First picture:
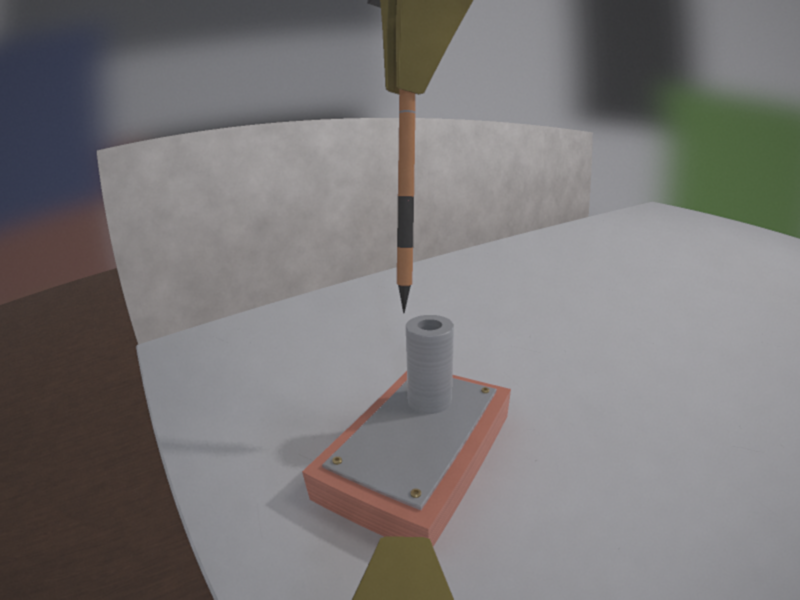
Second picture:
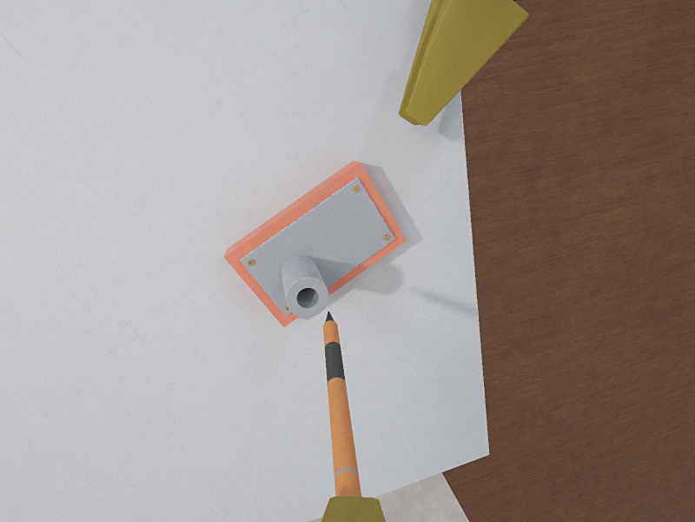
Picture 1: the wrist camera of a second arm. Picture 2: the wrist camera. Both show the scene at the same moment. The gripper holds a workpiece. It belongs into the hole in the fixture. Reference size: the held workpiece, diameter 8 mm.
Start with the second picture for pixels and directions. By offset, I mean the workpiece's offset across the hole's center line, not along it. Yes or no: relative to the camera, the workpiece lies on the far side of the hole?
Yes

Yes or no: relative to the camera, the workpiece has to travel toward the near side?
Yes

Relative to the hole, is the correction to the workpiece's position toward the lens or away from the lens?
Toward the lens

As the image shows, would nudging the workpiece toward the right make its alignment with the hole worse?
Yes

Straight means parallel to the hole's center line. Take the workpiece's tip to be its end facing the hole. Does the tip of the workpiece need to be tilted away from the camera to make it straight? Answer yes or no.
yes

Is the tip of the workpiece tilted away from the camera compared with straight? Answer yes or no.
no

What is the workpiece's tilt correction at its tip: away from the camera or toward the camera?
The tip needs 5° away from the camera.

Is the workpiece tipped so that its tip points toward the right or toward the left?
Its tip points toward the right.
